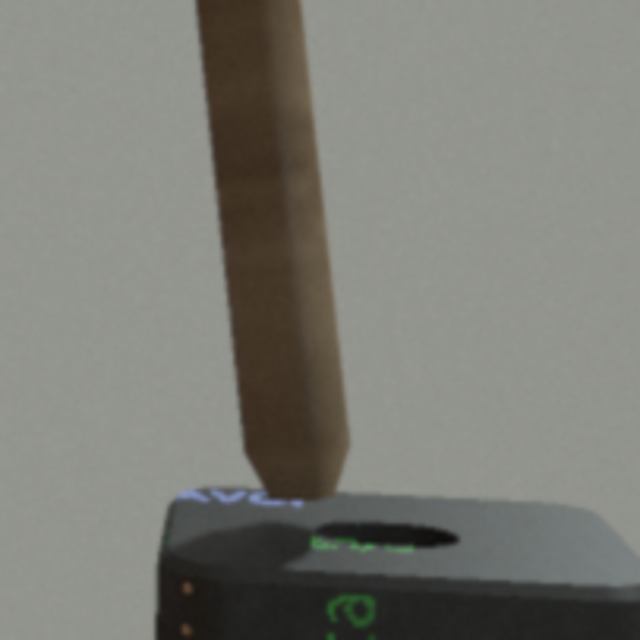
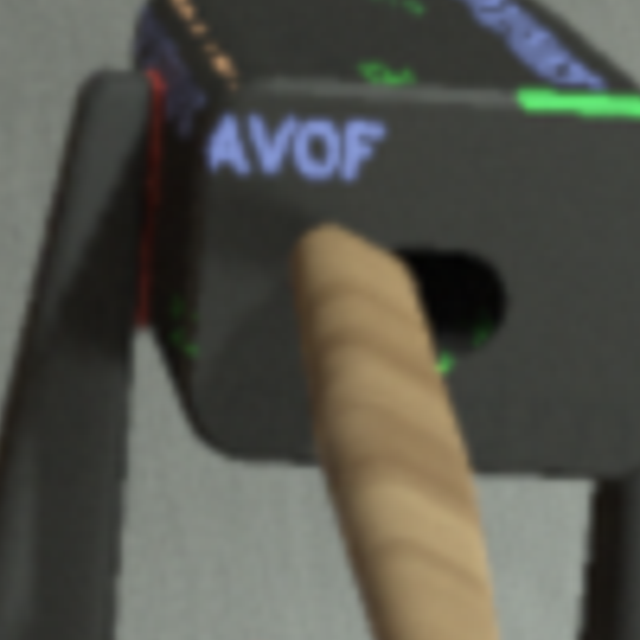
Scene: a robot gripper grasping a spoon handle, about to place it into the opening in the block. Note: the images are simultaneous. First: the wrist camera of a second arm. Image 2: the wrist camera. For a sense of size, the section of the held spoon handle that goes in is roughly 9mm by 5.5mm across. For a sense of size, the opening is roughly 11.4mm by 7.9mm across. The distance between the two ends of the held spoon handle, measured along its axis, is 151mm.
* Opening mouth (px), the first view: [387, 534]
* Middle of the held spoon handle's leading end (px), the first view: [302, 497]
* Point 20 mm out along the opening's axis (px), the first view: [396, 281]
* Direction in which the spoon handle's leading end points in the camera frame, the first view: [0.10, 0.99, -0.06]
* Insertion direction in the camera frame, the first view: [-0.03, 1.00, 0.02]
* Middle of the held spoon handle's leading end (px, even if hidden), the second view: [348, 267]
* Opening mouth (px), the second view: [430, 301]
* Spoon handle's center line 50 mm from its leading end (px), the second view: [391, 452]
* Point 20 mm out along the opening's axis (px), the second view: [493, 389]
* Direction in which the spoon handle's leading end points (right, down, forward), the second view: [0.07, 0.01, 1.00]
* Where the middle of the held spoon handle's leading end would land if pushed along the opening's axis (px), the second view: [343, 259]
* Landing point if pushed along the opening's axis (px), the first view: [301, 522]
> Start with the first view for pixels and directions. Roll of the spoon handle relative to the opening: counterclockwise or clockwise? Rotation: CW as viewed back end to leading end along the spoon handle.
Clockwise
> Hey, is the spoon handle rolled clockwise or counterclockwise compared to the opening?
Clockwise
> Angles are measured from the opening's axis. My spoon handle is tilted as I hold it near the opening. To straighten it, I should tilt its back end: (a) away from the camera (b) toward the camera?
b
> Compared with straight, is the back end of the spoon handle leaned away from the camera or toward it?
Away from the camera
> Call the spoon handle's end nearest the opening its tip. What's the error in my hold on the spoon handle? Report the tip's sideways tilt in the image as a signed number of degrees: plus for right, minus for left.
8.3°
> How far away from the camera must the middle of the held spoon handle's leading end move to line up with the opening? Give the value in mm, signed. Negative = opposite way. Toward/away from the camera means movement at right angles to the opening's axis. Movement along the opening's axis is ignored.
-2
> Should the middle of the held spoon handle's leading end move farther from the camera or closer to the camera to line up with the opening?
Closer
